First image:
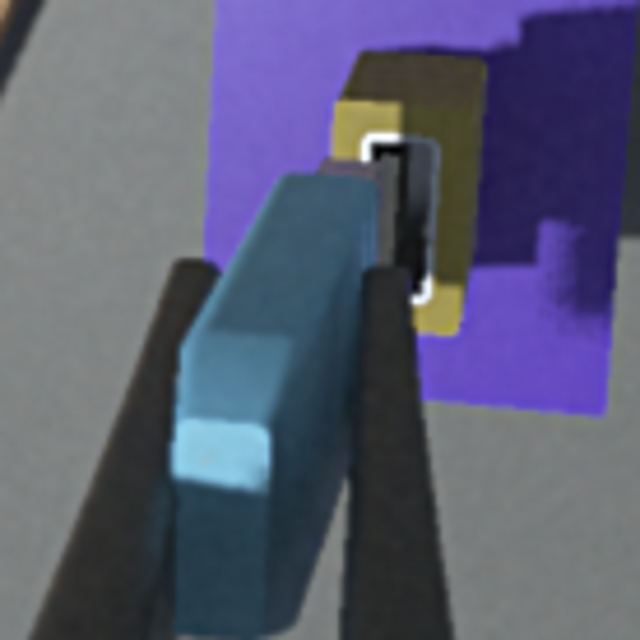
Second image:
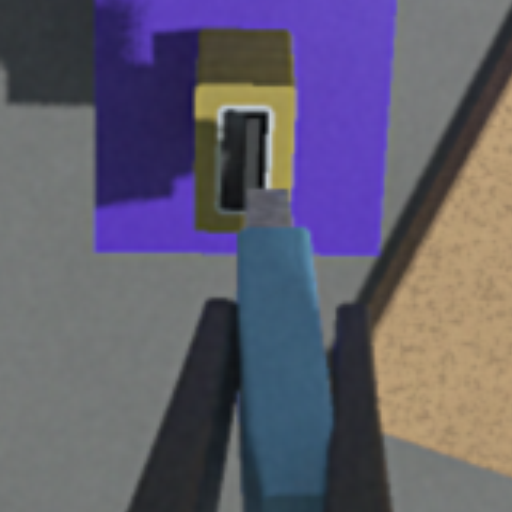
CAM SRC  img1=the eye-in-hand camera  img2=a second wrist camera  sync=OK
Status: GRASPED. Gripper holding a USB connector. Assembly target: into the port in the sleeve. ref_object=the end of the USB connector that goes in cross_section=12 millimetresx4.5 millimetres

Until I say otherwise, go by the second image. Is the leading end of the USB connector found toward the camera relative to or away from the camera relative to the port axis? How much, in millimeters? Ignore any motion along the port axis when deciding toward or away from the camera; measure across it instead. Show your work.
The second image: tip at (266, 238), port at (243, 160)
The first image: tip at (349, 237), port at (397, 218)
Let g be the gap along the axis, d the offset away from the second image's camera, and s the offset to the right in the second image
s ≈ 2.2 mm
In the second image it looks 8.1 mm out along the axis: 0.47 g + 0.88 d - 0.01 s = 8.1
In the first image it looks 2.3 mm out along the axis: 0.33 g - 0.91 d + 0.26 s = 2.3
Solving: g = 12.4 mm, d = 2.6 mm
=> 2.6 mm away
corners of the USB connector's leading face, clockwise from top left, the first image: (322, 156), (383, 160), (377, 318), (316, 313)
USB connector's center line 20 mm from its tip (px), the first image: (305, 337)
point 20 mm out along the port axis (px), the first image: (368, 311)
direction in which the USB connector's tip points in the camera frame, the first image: [0.12, -0.15, 0.98]
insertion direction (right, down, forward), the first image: [0.10, -0.16, 0.98]
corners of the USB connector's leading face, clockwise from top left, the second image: (245, 188), (289, 187), (286, 287), (244, 288)
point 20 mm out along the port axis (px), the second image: (244, 255)
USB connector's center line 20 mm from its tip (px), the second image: (275, 348)
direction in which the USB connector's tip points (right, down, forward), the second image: [-0.10, -0.38, 0.92]
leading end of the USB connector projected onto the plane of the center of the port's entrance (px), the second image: (264, 181)
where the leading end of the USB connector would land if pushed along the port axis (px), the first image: (368, 185)
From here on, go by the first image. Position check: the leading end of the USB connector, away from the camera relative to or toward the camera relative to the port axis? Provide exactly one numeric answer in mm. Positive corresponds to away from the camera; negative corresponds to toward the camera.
-1.9
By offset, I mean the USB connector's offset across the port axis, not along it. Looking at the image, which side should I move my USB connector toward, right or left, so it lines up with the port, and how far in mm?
Right, 2.9 mm
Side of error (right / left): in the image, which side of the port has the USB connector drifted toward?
Left
